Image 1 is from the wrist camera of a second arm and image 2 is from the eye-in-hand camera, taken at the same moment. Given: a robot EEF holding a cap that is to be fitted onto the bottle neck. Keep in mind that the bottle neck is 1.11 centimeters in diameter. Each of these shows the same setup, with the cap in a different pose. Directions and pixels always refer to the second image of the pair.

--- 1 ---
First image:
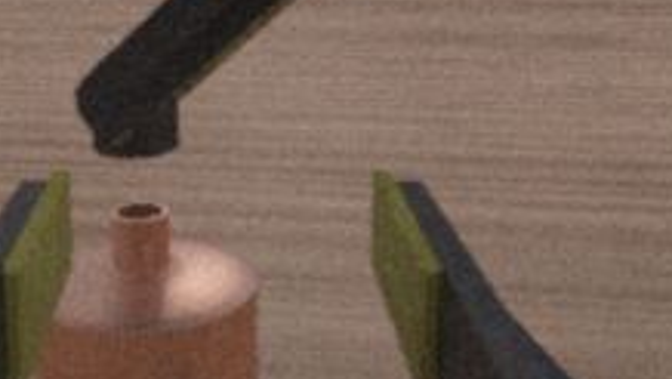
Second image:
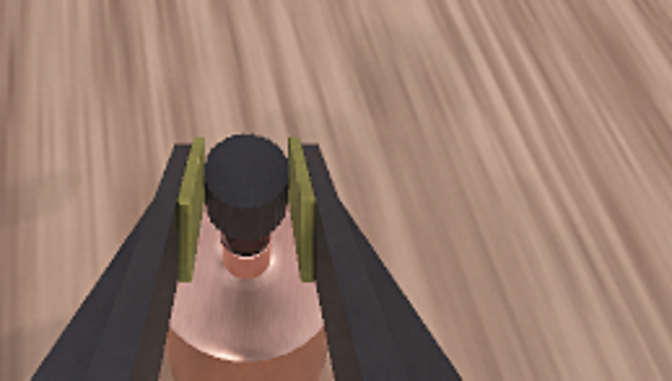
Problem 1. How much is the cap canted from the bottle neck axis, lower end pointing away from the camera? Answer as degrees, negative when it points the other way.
0

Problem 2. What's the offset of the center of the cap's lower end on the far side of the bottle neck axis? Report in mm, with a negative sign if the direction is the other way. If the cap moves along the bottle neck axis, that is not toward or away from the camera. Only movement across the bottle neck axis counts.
0.0

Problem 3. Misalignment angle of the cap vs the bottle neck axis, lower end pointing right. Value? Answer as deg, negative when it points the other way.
0

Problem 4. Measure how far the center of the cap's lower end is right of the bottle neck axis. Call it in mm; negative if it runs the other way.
0.0

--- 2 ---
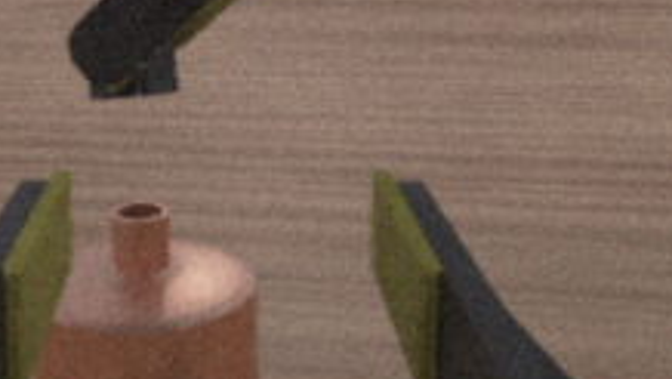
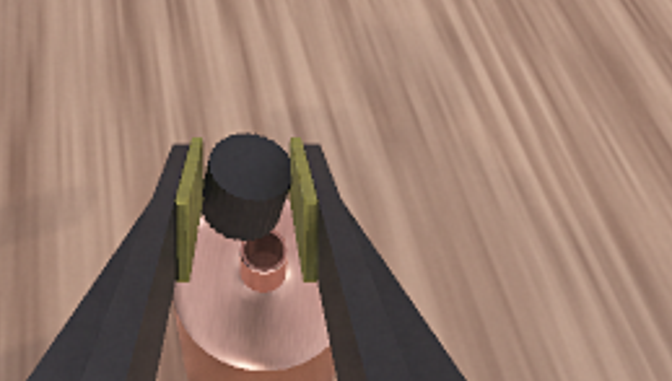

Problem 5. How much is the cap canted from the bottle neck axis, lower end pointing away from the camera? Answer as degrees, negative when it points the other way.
-8

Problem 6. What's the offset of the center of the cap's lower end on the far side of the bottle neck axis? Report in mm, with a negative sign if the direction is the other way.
-2.7

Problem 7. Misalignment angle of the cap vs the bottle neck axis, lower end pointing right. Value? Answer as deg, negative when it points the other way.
-10

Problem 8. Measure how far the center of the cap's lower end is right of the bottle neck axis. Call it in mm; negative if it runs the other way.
-5.1

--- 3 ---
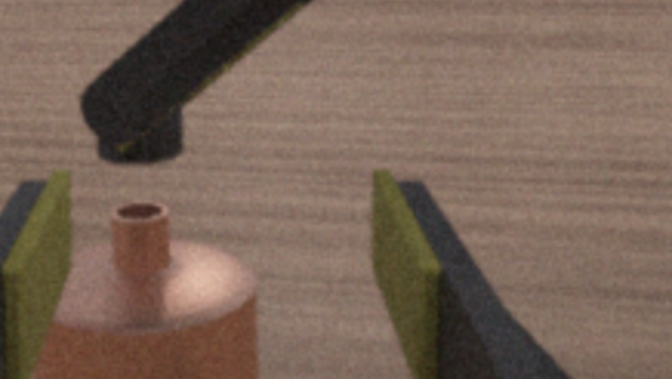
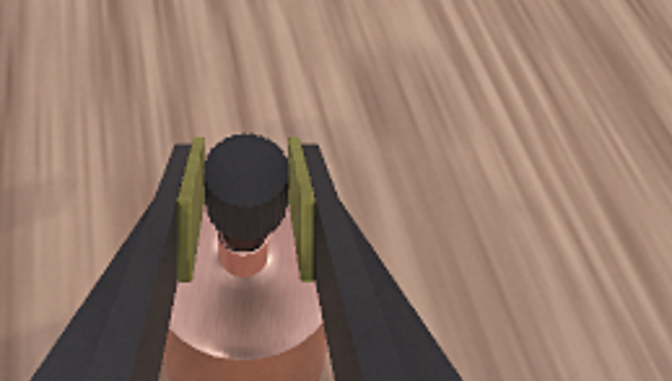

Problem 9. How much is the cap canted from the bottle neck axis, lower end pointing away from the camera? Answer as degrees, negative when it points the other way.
0

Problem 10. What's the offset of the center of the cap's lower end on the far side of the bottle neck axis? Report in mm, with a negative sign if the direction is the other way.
-0.6

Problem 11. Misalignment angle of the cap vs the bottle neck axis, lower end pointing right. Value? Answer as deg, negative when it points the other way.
0

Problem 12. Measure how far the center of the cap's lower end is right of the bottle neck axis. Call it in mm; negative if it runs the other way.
0.7

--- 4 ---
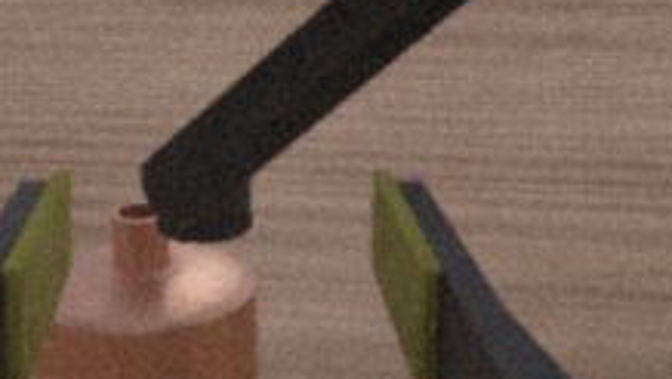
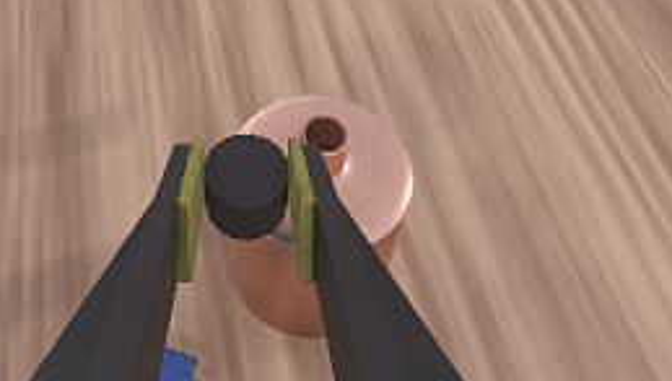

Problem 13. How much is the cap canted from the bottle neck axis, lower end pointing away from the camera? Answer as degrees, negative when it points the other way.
0

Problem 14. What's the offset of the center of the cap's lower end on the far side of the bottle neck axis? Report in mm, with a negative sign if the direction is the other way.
-22.3

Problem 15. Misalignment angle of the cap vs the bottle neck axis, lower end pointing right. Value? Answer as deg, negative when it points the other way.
0

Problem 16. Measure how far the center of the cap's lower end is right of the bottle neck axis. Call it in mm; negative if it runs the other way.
-15.4

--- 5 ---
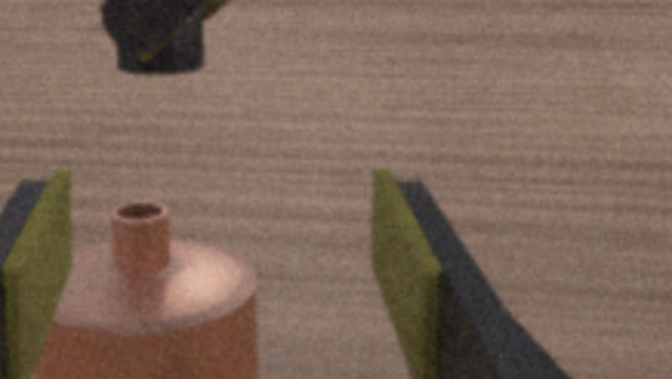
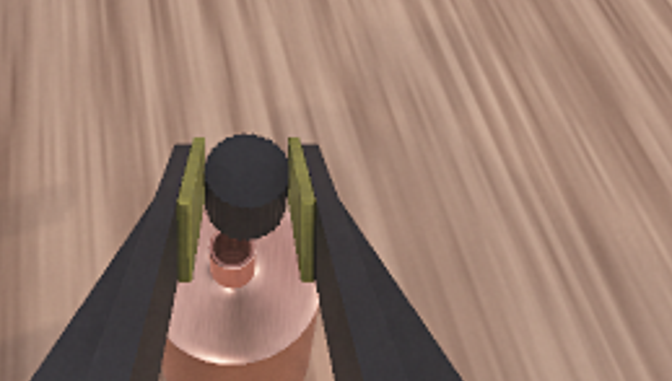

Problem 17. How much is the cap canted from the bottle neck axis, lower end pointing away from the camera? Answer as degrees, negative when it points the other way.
0

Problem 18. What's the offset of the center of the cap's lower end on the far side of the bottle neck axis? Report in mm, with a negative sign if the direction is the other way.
-4.5

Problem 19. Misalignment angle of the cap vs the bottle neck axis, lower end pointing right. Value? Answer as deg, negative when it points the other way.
-2

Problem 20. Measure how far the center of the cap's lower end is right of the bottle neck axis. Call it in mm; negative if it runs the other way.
3.0
